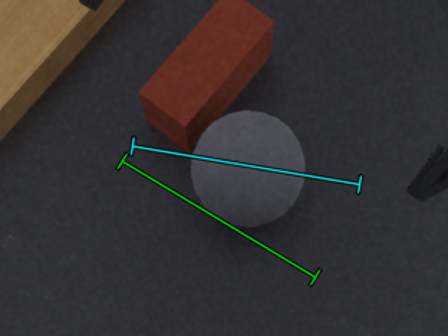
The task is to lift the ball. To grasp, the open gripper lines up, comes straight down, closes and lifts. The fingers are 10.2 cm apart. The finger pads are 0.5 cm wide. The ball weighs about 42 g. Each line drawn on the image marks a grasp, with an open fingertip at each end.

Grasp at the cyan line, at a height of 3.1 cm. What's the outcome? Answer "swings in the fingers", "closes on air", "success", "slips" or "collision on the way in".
success
